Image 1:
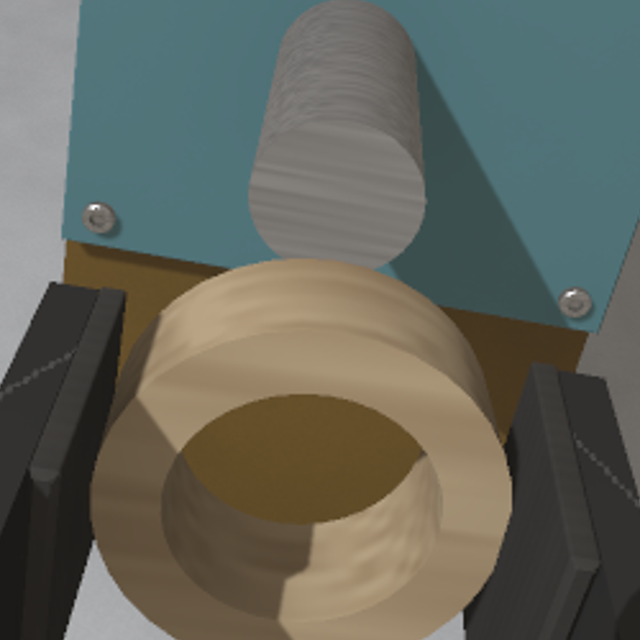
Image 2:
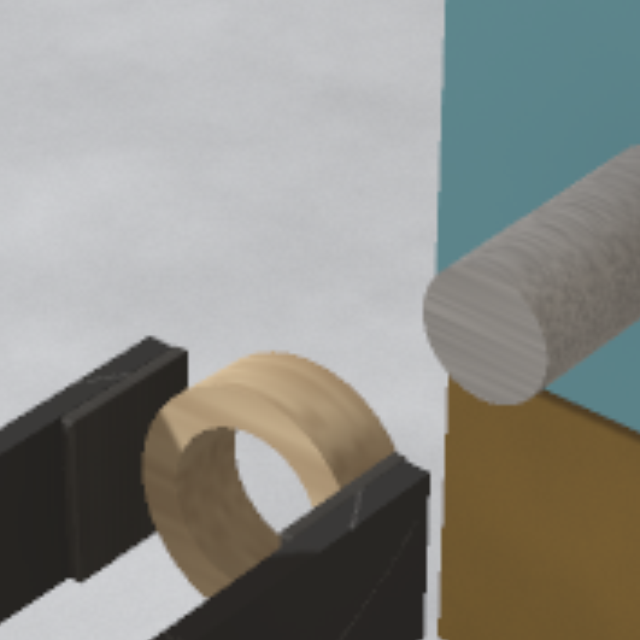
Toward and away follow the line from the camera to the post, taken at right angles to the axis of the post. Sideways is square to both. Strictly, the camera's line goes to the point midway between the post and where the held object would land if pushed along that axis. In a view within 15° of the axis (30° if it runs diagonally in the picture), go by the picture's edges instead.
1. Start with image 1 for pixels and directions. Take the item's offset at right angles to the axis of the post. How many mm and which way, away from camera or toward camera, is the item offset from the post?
3.0 mm away from the camera.
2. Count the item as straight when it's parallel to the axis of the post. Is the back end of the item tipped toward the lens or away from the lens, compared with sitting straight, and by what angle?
Toward the lens, 5.1°
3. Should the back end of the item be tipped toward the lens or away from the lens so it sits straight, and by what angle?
Away from the lens, 5.1°
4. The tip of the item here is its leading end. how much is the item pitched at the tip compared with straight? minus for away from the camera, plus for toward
-5.1°
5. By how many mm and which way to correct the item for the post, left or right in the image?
1.5 mm right
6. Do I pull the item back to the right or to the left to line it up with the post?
right
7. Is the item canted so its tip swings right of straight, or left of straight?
Left
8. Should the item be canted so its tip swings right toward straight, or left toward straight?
Right
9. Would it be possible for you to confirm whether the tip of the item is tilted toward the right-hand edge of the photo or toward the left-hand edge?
It is tilted toward the left-hand edge.
